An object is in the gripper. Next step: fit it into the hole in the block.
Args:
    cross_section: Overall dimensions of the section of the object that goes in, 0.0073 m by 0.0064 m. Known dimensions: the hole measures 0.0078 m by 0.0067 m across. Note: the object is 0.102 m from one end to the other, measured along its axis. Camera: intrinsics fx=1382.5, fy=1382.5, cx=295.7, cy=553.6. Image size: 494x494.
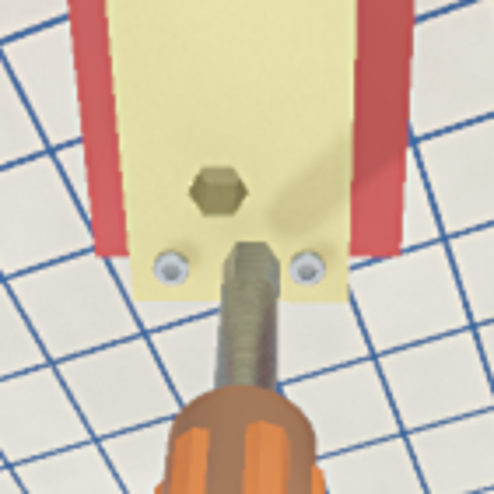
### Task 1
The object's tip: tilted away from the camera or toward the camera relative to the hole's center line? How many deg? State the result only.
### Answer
0°

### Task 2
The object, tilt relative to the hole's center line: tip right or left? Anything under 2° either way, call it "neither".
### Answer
neither

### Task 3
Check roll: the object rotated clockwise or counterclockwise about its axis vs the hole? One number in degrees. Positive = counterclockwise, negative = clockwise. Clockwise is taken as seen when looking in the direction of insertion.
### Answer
0

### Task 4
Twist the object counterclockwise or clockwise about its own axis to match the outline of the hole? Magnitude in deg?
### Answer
0°

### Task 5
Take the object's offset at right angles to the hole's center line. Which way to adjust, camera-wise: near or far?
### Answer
Near.

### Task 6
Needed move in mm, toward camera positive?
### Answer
7.4 mm

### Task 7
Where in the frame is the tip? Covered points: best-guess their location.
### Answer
(251, 261)

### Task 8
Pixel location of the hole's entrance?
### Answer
(218, 192)

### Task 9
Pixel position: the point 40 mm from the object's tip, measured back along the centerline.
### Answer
(242, 450)

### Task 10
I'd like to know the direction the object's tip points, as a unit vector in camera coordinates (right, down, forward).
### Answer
[0.00, -0.67, 0.75]

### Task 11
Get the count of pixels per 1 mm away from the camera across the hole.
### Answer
7.2

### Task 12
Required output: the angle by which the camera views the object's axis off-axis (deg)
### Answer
30°

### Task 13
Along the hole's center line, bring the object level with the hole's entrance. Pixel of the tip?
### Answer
(252, 247)
